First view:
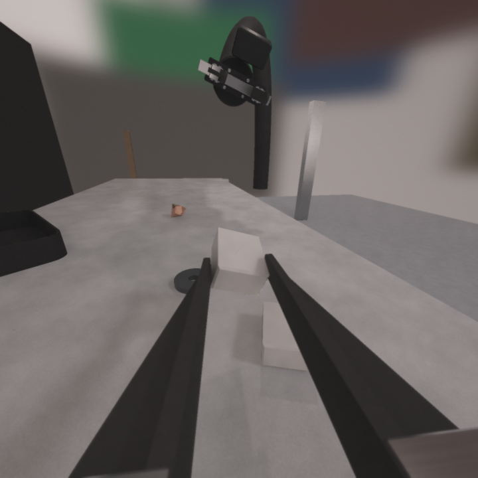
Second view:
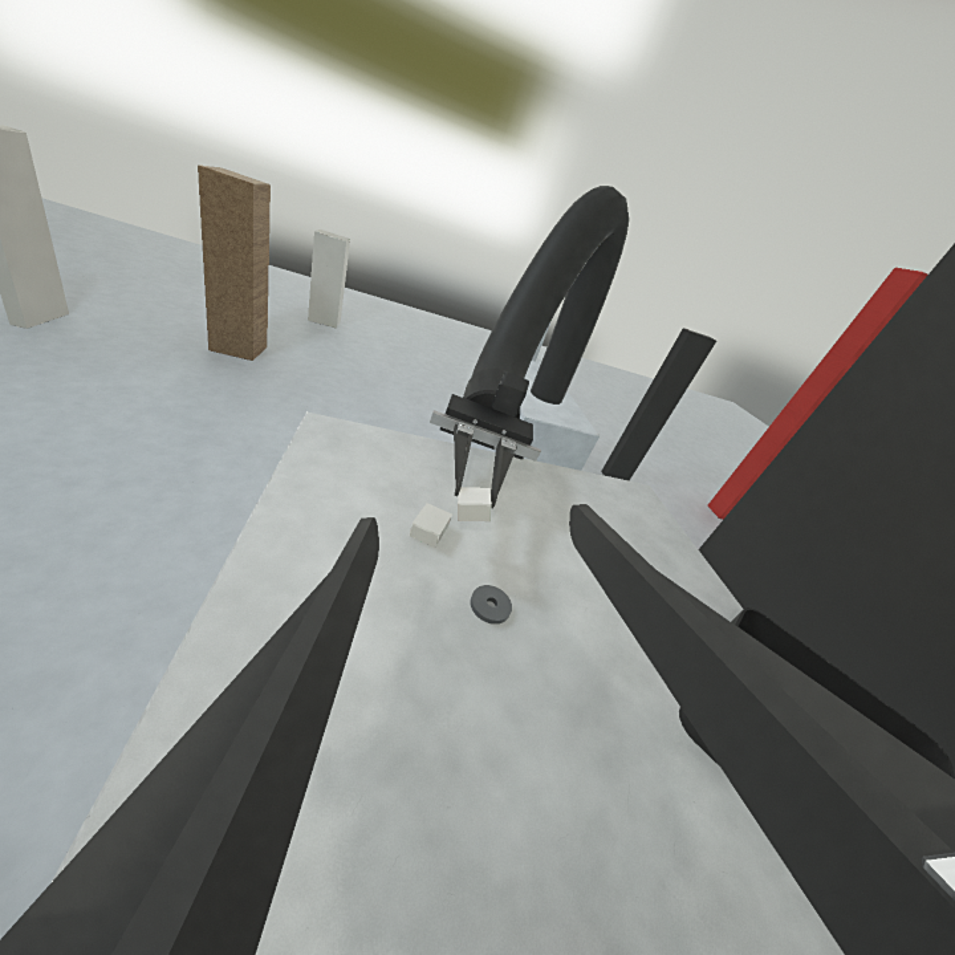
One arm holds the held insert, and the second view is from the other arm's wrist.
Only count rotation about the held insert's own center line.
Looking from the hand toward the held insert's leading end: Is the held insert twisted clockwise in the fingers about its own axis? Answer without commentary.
yes

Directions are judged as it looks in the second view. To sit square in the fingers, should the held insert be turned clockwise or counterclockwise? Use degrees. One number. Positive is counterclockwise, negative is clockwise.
-18.9

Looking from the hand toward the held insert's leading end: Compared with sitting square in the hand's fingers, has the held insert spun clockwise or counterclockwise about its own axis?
clockwise

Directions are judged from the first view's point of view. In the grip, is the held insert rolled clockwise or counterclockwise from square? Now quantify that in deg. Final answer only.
clockwise, 18.9°

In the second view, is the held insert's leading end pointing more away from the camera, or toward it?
toward
